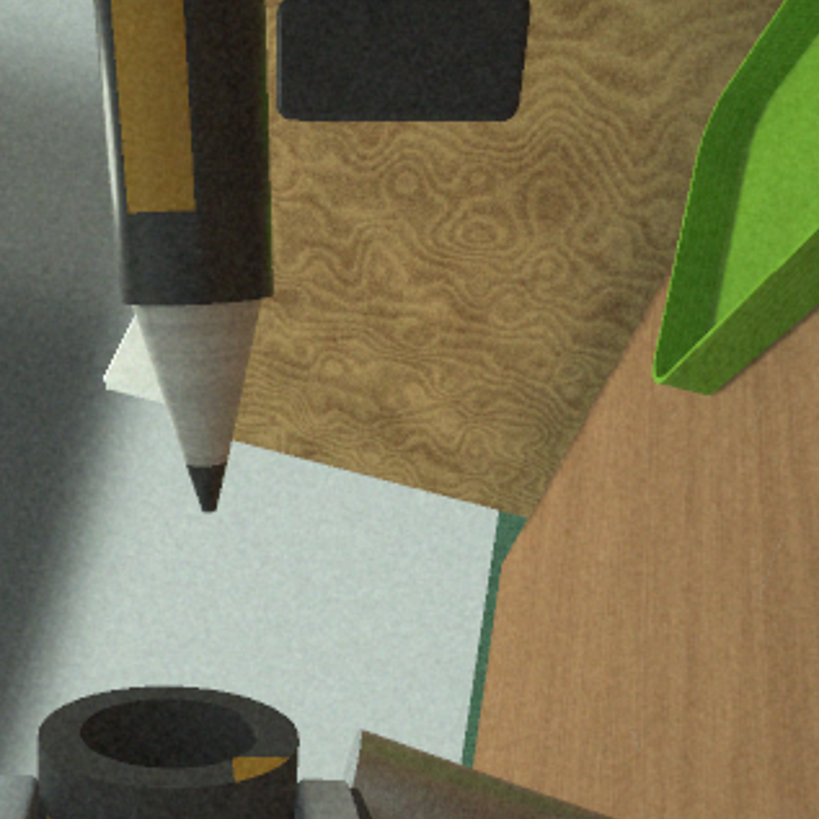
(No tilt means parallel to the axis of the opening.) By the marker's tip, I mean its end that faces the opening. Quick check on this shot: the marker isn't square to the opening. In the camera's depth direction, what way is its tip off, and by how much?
Away from the camera, 8°

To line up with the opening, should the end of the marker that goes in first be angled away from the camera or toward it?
toward

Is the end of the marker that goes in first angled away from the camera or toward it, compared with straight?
away

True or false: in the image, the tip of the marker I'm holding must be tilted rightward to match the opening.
False

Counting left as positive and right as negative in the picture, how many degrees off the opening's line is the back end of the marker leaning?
5°

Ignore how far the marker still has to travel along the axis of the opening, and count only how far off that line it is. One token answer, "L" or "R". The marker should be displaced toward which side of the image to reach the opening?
L

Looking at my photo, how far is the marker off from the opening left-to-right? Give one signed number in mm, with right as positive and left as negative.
+4.1 mm

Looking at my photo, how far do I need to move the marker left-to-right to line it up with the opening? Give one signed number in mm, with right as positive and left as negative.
-4.1 mm
